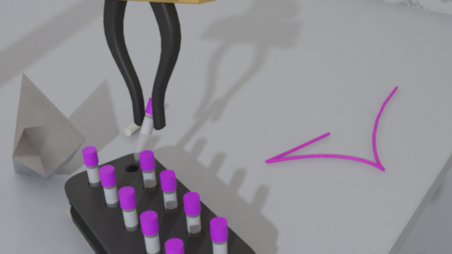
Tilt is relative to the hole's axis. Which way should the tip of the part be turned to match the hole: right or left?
Right

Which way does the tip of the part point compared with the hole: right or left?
Left

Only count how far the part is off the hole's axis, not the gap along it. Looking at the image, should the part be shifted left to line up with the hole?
Yes

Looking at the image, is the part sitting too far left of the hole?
No

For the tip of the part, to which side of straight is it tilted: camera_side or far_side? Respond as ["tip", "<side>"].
["tip", "camera_side"]

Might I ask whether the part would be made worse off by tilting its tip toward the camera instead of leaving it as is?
Yes
